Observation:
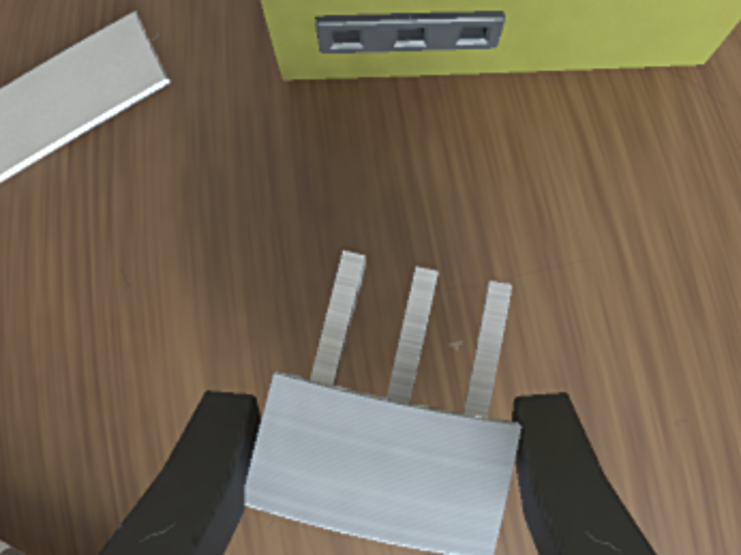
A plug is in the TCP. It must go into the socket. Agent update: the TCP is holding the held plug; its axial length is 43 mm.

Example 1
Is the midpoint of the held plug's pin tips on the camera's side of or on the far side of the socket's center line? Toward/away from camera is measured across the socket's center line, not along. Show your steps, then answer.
Tip at (426, 271), socket at (410, 37)
Gap along the axis ≈ 43.0 mm
Pushed straight in, it lands at (410, 43)
Its miss has a component of 5.4 px away from the camera
Scale that way ≈ 2.77 px/mm
Offset = 5.4 / 2.77 = 1.9 mm
Answer: Far side

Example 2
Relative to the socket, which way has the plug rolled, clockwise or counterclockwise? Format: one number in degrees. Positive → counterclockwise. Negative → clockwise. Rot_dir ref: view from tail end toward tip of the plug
3
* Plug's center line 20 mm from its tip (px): (400, 390)
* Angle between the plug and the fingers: 47 degrees
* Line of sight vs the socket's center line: 58 degrees
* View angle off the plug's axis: 79 degrees
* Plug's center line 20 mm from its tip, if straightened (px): (436, 392)
